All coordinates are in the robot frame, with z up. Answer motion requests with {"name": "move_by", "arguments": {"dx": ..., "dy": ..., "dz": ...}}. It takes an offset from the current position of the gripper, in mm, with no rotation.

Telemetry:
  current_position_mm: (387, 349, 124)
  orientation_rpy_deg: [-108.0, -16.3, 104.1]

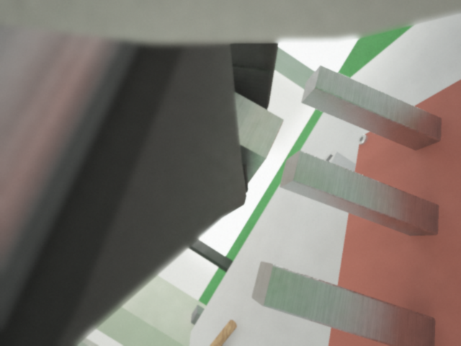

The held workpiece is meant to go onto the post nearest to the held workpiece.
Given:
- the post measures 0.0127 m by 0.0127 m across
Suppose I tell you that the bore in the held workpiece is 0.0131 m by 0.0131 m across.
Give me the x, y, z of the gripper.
(387, 349, 124)
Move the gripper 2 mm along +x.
{"name": "move_by", "arguments": {"dx": 2, "dy": 0, "dz": 0}}
